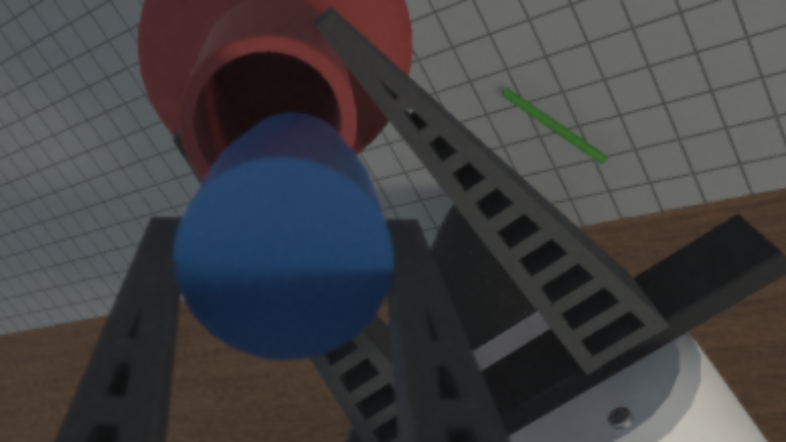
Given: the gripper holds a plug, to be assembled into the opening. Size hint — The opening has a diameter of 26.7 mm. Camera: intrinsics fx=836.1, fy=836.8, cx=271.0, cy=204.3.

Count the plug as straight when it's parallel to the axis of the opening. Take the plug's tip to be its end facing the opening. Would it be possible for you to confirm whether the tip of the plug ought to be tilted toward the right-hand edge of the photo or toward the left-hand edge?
It ought to be tilted toward the left-hand edge.
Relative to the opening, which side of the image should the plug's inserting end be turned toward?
Left
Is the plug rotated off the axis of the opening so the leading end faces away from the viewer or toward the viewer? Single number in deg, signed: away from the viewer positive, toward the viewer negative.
+4
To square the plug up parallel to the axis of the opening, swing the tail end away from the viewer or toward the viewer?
Away
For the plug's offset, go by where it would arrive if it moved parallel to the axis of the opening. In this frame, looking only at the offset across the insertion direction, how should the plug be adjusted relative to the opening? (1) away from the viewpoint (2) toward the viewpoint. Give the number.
2
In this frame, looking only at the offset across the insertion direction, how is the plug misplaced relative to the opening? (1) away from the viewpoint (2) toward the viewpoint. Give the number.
1
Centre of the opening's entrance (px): (267, 124)
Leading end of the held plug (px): (293, 171)
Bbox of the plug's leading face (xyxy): [233, 112, 352, 226]
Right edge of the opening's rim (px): (341, 128)
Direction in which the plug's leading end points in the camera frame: [0.06, -0.32, 0.94]
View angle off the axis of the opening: 18°
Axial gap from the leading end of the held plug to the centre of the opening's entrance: 1.16 cm
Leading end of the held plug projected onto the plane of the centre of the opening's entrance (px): (293, 148)
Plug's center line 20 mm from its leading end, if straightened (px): (292, 220)
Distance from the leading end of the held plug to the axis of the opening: 0.65 cm
